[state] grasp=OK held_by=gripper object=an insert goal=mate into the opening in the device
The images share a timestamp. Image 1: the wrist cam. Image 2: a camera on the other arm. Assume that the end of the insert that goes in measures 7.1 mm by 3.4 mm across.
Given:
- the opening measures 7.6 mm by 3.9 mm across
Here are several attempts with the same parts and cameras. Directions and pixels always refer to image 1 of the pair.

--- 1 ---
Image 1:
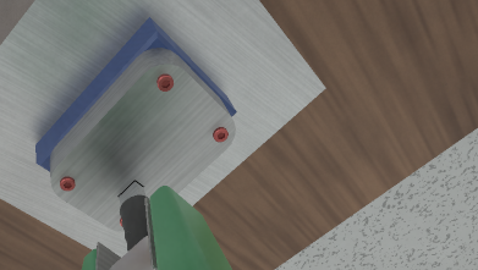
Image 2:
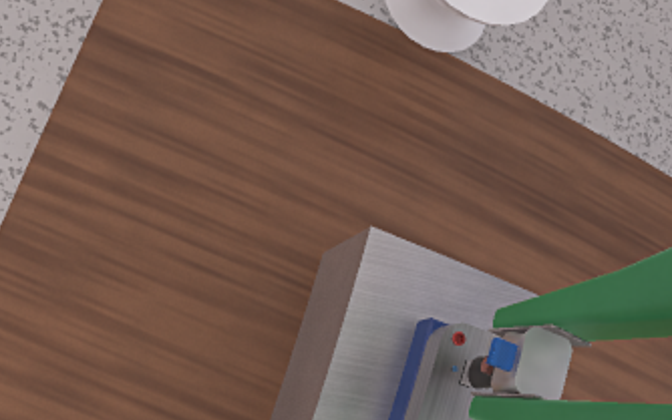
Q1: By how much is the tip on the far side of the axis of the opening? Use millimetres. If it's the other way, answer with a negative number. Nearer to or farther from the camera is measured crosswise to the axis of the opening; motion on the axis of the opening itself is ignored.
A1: 0.0
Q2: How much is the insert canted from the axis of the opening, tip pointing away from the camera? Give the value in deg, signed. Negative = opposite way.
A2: 0.0
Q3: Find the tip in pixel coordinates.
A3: [131, 191]
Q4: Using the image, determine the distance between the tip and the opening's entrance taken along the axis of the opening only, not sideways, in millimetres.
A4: 0.1 mm

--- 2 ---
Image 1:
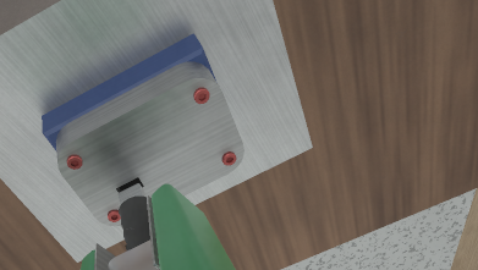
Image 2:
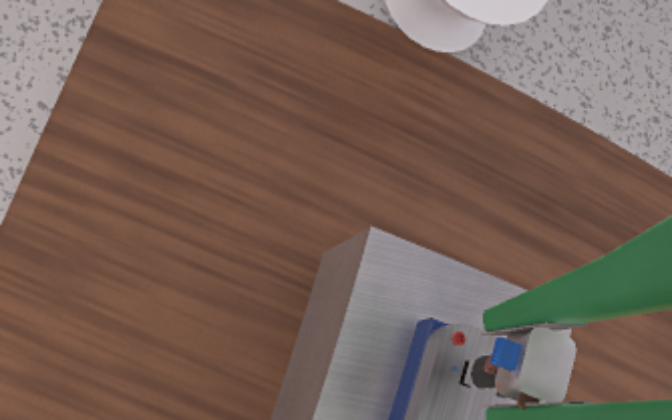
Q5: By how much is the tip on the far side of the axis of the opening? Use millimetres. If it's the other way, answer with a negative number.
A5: 0.0
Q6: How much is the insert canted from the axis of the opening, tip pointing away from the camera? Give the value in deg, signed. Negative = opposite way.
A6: 0.0
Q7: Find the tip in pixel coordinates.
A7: [131, 191]
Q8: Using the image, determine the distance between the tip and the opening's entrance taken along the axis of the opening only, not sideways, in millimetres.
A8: 2.2 mm

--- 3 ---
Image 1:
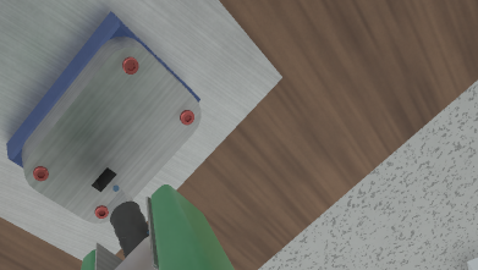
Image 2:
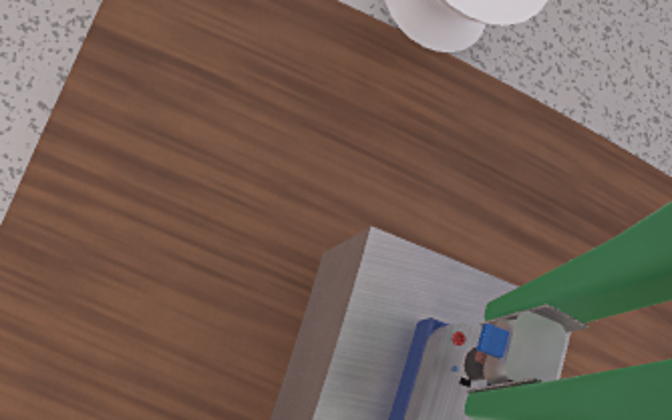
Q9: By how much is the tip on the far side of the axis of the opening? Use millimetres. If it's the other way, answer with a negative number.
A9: 4.2
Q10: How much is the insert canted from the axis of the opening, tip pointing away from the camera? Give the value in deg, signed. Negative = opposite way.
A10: -3.0
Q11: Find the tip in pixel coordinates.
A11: [118, 200]
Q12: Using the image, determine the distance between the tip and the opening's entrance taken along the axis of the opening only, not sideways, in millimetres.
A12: 6.6 mm

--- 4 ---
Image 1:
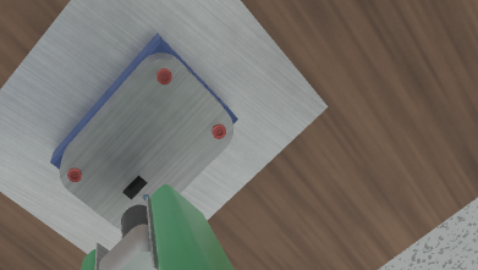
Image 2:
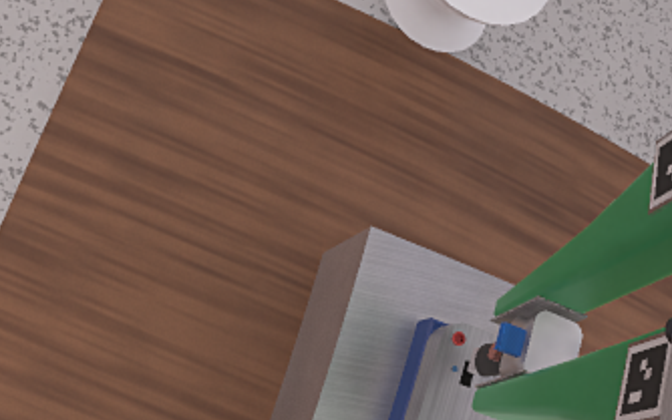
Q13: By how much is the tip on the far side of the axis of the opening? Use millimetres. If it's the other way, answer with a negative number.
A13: 3.4
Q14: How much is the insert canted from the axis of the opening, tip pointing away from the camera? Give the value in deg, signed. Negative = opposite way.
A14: 0.0
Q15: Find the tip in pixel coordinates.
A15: [135, 207]
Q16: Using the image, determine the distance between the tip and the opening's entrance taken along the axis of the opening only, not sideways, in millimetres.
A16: 7.0 mm

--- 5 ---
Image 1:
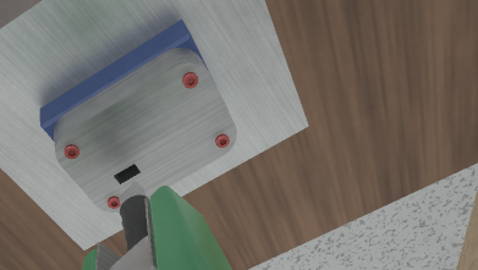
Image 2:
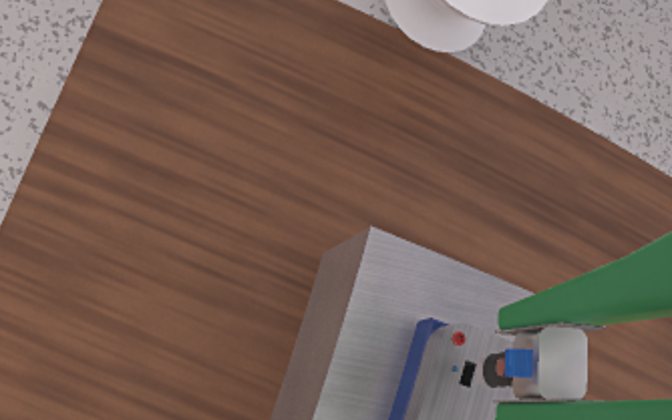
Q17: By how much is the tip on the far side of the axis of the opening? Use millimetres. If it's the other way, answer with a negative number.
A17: 0.1
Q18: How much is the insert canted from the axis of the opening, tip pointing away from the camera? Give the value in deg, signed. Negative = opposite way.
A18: 0.6
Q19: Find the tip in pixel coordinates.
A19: [131, 191]
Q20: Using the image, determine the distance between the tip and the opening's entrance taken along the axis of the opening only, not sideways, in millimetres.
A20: 9.0 mm
